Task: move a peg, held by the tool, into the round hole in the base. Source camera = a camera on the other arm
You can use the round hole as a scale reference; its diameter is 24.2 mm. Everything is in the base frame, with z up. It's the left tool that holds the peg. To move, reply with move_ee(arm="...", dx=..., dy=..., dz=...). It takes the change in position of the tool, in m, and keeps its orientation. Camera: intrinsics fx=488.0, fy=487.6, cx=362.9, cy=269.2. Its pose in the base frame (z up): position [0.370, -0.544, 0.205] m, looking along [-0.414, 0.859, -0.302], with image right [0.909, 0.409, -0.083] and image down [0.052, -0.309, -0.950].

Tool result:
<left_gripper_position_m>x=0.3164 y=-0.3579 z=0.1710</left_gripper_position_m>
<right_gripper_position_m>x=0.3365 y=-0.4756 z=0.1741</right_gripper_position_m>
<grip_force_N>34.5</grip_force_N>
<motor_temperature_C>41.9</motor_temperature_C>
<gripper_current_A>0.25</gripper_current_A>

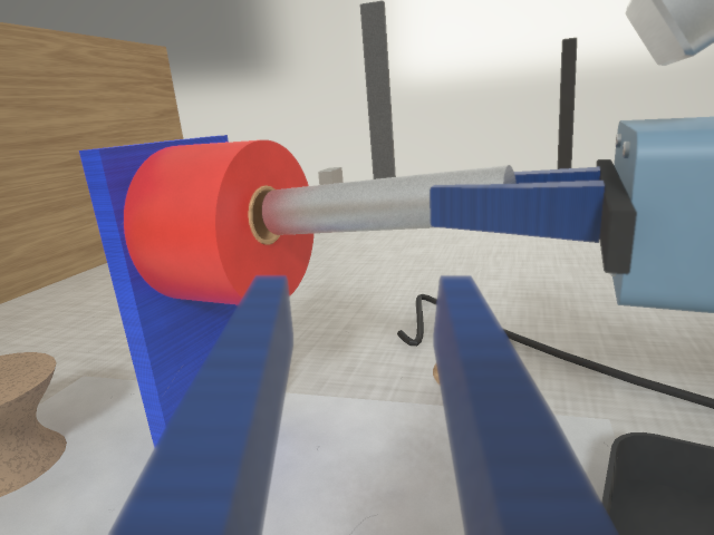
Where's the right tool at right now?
x=0.3365 y=-0.4756 z=0.1741
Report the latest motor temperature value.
41.9 C
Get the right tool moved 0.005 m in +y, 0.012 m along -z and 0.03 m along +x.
move_ee(arm="right", dx=0.0300, dy=0.0050, dz=-0.0120)
